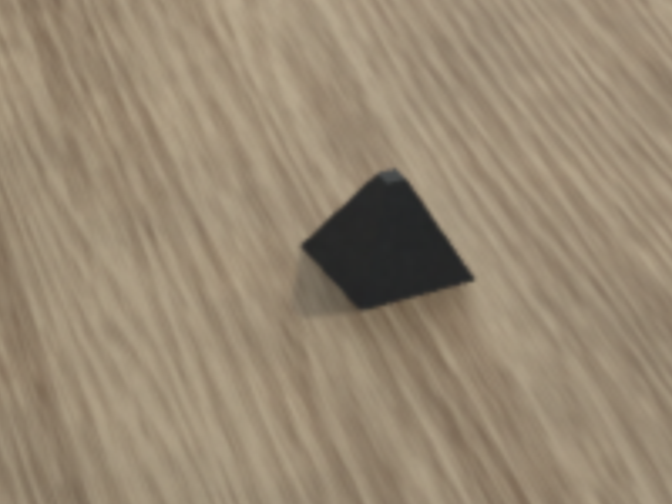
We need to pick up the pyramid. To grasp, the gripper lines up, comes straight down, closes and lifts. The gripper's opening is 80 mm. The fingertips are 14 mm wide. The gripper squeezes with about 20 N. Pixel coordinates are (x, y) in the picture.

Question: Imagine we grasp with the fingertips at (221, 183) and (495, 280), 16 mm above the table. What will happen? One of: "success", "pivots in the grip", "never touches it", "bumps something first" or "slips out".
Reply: slips out
